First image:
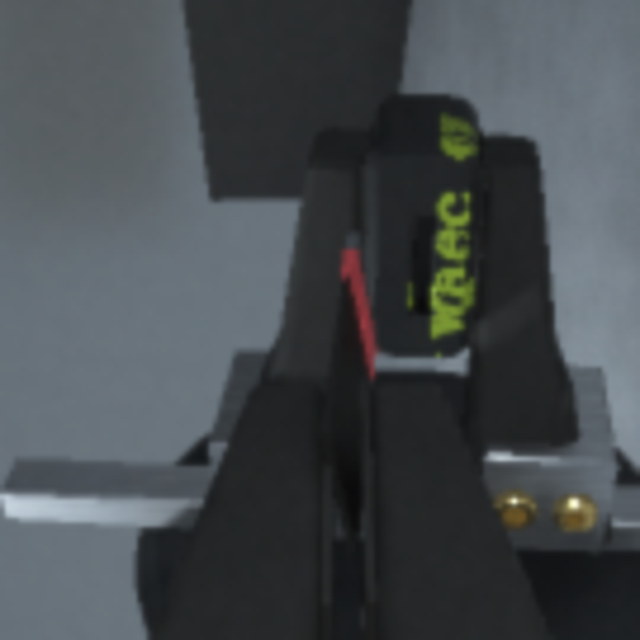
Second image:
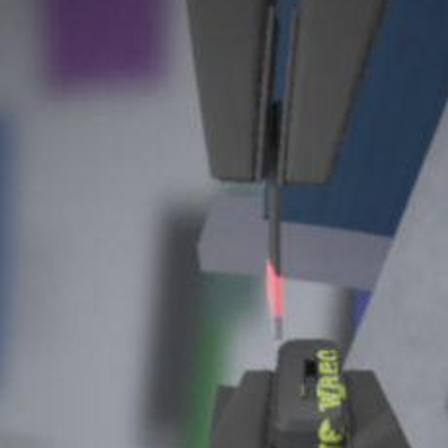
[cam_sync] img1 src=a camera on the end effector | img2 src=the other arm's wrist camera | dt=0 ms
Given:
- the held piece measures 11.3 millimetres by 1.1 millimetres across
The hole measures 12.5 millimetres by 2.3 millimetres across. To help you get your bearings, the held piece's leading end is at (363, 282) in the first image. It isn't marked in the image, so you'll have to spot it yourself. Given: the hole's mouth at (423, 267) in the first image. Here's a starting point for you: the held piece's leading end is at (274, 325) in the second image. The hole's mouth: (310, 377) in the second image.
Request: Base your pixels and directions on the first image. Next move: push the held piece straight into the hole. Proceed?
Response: Not yet. Tilt the held piece's back end 3.4 degrees away from the camera, pivoting on its leading end. Twist it 10.3 degrees clockwise, as seen from its back end. Shift the held piece 6.1 mm right and 2.2 mm away from the camera. Then guide it straight in.
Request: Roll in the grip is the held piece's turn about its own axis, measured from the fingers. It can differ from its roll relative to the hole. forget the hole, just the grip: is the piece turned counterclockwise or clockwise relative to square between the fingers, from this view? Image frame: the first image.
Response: counterclockwise
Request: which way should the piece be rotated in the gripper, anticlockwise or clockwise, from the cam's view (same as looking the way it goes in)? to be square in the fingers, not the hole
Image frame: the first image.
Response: clockwise
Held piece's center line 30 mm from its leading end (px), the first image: (343, 454)
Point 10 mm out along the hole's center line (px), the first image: (420, 314)
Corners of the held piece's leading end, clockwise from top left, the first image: (347, 233), (358, 231), (377, 329), (367, 330)
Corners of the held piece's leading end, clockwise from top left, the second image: (268, 313), (274, 312), (282, 339), (275, 340)
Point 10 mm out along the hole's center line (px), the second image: (311, 324)
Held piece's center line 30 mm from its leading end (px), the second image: (274, 139)
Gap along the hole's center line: 8.5 mm
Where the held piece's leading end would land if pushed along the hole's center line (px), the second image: (277, 368)
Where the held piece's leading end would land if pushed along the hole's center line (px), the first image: (368, 244)
